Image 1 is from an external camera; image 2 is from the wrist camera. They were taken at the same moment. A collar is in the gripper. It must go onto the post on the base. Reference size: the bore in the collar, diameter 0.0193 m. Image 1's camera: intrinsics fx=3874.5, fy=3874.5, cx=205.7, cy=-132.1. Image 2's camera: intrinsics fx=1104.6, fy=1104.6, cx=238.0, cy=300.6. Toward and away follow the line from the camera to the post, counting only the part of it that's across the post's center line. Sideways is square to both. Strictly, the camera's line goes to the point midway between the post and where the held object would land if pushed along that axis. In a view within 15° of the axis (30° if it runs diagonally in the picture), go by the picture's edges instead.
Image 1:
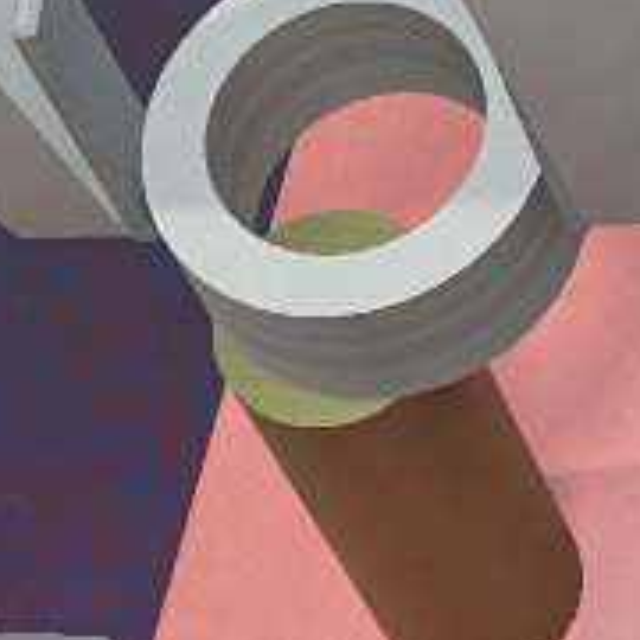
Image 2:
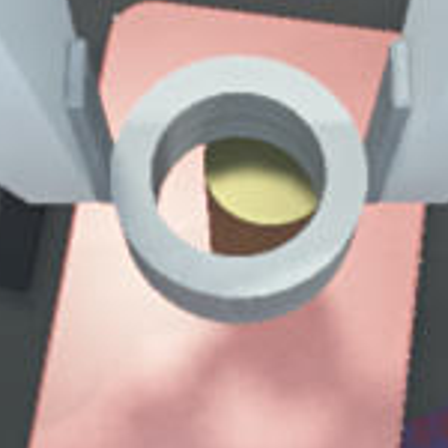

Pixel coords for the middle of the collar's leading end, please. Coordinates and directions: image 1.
(389, 214)
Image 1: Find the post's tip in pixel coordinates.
(328, 316)
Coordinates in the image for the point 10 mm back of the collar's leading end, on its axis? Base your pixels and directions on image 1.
(353, 144)
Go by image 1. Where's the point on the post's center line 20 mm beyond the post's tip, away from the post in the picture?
(250, 175)
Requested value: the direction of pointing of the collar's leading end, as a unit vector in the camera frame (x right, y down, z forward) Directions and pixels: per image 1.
[0.28, 0.54, 0.79]
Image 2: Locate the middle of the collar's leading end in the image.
(238, 211)
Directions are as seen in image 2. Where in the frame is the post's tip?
(270, 160)
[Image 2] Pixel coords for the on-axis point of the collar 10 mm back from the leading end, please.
(238, 181)
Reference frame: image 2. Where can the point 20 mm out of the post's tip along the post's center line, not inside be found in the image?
(275, 88)
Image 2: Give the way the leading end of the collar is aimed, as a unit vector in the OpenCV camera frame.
[0.00, 0.25, 0.97]
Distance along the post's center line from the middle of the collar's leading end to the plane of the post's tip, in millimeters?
1 mm
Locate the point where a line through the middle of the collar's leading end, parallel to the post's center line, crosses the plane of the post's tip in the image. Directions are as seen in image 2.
(238, 214)
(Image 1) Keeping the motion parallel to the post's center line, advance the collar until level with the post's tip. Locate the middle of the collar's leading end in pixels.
(394, 223)
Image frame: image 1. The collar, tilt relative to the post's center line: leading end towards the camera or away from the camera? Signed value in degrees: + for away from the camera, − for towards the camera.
0
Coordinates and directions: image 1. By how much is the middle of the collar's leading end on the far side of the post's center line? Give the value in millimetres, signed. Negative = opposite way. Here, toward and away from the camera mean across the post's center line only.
4
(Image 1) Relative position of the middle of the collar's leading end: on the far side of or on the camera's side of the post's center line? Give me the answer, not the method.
Far side
